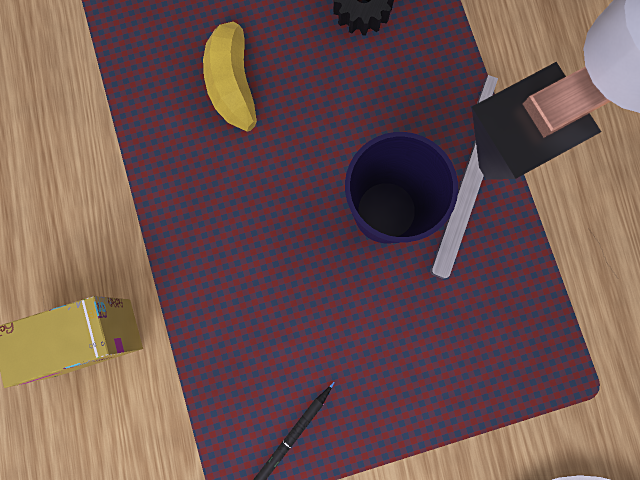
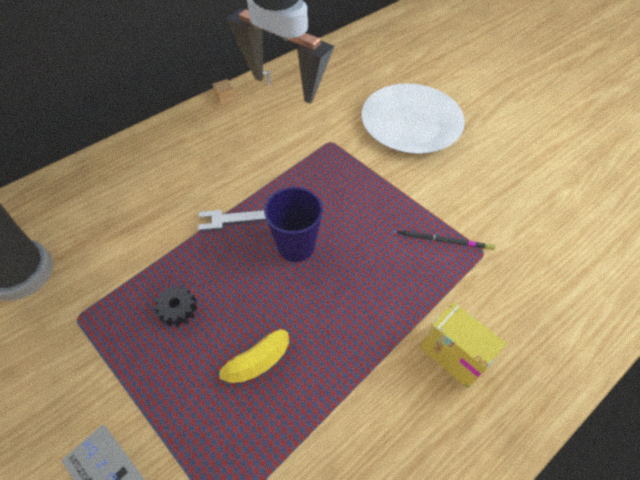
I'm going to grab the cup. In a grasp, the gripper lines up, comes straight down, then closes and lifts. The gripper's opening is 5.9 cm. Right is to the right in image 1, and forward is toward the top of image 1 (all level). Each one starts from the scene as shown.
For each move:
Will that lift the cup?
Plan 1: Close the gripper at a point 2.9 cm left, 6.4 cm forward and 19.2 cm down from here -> No.
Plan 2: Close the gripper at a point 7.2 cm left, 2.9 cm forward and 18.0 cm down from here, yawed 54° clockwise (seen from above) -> Yes.
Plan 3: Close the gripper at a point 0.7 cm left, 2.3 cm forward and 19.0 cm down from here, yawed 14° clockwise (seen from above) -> Yes.
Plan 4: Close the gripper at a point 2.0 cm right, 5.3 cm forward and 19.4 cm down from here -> No.
